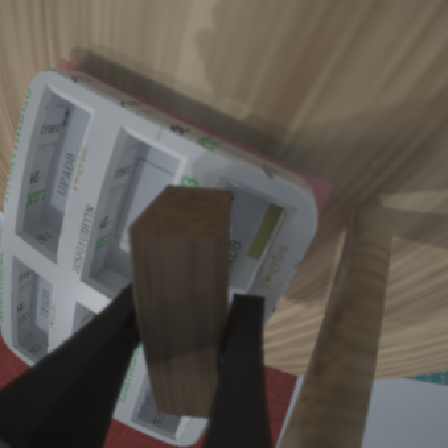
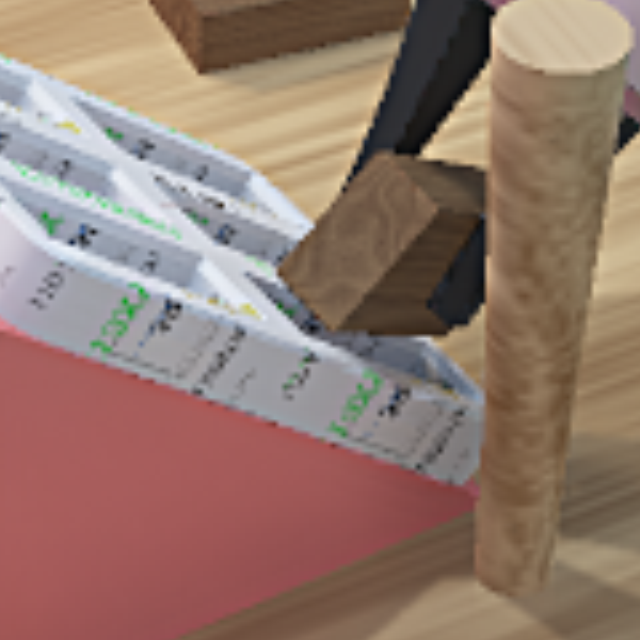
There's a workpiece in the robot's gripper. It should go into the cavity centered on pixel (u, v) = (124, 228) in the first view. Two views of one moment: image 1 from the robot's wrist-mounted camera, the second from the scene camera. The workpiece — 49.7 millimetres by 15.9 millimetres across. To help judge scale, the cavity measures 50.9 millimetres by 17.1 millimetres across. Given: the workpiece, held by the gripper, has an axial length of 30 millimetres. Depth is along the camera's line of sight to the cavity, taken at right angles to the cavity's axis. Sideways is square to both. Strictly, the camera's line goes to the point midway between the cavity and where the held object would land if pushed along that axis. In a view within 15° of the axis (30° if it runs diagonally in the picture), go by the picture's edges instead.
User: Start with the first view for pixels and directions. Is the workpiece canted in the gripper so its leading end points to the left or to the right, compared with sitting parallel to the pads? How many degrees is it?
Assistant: Left, 6°
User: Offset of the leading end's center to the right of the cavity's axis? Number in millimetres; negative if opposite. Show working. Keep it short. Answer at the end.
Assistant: Leading end at (199, 274), cavity at (124, 228)
Gap along the axis ≈ 3.2 mm
Pushed straight in, it lands at (202, 269)
Its miss has a component of 85.6 px to the right
Scale that way ≈ 3.61 px/mm
Offset = 85.6 / 3.61 = 23.7 mm
Answer: 23.7
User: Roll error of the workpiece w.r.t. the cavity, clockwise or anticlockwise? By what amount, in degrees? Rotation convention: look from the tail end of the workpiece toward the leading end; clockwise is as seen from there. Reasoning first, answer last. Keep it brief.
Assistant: Across its leading end, its midline runs from (173, 271) to (226, 276)
Matched to the cavity, that would run from (174, 264) to (224, 283)
So it's rolled about 19° anticlockwise
Answer: Anticlockwise, 19°
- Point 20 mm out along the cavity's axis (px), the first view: (87, 255)
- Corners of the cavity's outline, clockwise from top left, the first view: (124, 133), (178, 161), (130, 305), (85, 279)
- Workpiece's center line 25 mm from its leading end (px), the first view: (183, 333)
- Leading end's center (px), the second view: (360, 307)
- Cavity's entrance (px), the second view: (277, 248)
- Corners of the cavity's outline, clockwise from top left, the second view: (164, 188), (336, 258), (385, 307), (213, 237)
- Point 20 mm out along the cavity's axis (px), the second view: (337, 161)
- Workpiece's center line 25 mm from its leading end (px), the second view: (447, 207)
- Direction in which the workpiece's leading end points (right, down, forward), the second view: [-0.65, 0.75, 0.16]
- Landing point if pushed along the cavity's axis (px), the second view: (350, 322)
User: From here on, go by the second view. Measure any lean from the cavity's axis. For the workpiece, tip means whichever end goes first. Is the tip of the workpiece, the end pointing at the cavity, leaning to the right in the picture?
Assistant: No
